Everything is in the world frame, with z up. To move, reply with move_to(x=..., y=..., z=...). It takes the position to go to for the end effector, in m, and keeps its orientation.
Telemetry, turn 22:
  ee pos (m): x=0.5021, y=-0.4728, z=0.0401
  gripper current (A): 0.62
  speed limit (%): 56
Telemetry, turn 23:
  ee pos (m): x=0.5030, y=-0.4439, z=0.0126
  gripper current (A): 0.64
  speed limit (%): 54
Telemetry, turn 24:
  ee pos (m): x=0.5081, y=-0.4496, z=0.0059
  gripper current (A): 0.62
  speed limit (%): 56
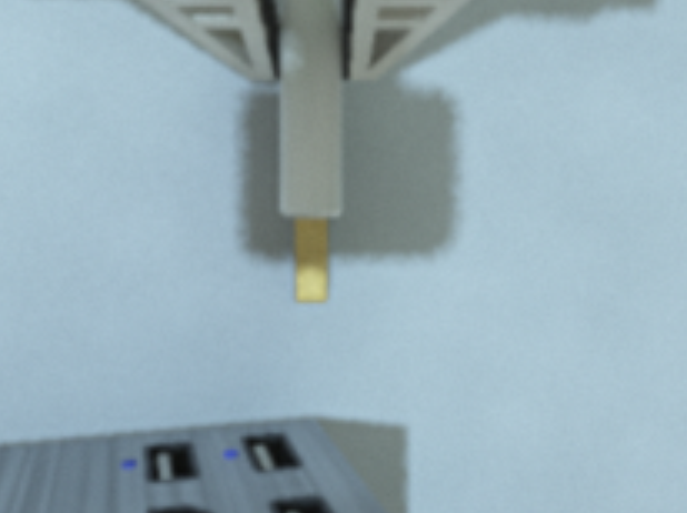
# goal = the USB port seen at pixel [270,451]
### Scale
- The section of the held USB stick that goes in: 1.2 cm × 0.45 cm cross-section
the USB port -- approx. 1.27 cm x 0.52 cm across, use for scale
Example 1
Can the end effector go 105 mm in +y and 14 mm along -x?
move_to(x=0.4941, y=-0.3446, z=0.0059)
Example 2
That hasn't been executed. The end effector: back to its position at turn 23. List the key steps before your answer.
Now at x=0.5081, y=-0.4496, z=0.0059
Move by x=-0.0051, y=0.0057, z=0.0067
x: 0.5081 - 0.0051 = 0.5030
y: -0.4496 + 0.0057 = -0.4439
z: 0.0059 + 0.0067 = 0.0126
Answer: move_to(x=0.5030, y=-0.4439, z=0.0126)
